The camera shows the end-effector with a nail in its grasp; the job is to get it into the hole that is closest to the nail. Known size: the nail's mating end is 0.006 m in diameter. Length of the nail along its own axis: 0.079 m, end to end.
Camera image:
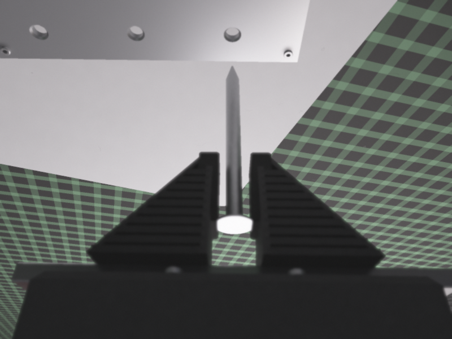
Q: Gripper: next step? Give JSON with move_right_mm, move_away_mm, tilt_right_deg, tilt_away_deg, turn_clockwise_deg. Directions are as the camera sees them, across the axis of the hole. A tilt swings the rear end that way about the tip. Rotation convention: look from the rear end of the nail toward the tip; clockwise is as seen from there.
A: {"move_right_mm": 0.0, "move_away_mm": 0.0, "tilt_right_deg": -1, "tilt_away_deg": 0, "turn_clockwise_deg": 0}
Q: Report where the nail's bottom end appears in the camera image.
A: x=232, y=66
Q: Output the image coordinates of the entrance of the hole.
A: x=232, y=34
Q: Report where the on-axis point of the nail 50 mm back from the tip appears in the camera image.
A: x=233, y=156
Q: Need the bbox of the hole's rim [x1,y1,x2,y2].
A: [225, 29, 239, 40]
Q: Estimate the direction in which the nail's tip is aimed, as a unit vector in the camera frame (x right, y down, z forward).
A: [0.00, -0.83, 0.55]
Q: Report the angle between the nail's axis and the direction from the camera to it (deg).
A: 41 deg
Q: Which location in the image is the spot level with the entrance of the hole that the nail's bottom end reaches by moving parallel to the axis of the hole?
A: x=232, y=34
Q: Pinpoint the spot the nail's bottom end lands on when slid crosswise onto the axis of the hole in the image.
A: x=232, y=66
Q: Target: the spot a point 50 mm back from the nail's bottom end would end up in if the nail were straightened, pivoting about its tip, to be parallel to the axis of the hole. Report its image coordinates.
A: x=231, y=156
